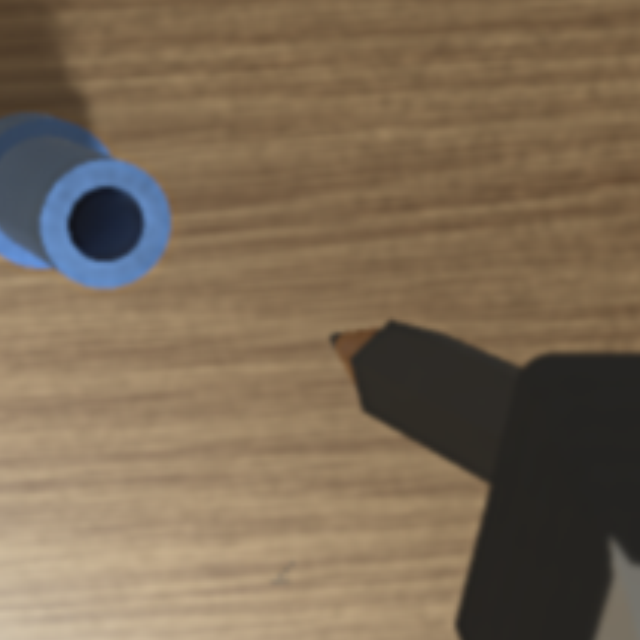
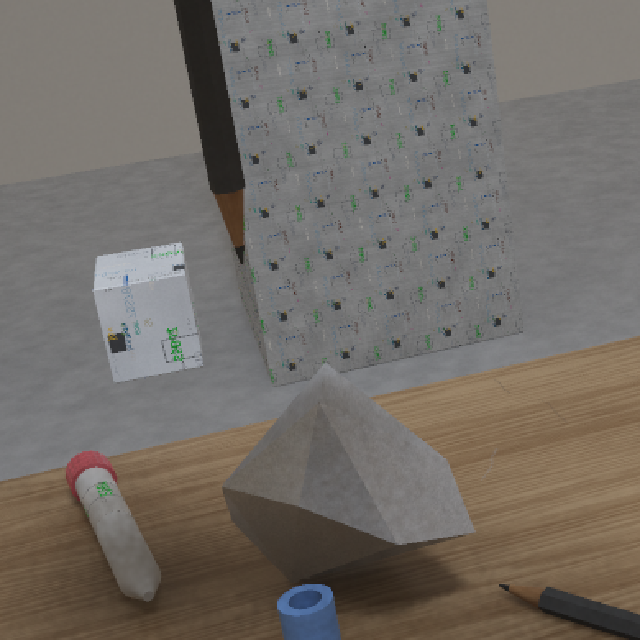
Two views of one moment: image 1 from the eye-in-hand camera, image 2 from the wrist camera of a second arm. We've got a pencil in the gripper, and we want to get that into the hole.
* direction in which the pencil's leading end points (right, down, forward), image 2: [0.09, 0.93, 0.35]
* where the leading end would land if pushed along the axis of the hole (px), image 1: (106, 223)
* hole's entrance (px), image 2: (305, 599)
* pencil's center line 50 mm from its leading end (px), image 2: (198, 34)
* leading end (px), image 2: (242, 263)
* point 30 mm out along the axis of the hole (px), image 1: (168, 255)
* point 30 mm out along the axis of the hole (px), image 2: (284, 489)
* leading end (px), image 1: (334, 338)
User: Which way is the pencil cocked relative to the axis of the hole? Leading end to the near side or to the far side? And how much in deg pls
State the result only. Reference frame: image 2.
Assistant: 0 degrees
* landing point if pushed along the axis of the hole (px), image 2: (305, 599)
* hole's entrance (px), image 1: (105, 224)
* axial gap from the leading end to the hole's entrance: 86.0 mm
